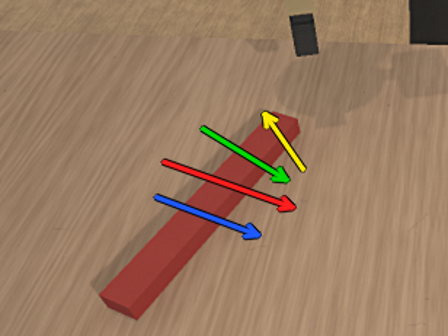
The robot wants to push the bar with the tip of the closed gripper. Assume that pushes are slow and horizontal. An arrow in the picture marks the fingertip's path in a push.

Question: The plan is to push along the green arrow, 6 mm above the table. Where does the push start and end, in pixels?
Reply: From (202, 128) to (286, 179)

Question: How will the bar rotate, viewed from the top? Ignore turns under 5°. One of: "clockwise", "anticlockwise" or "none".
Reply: clockwise
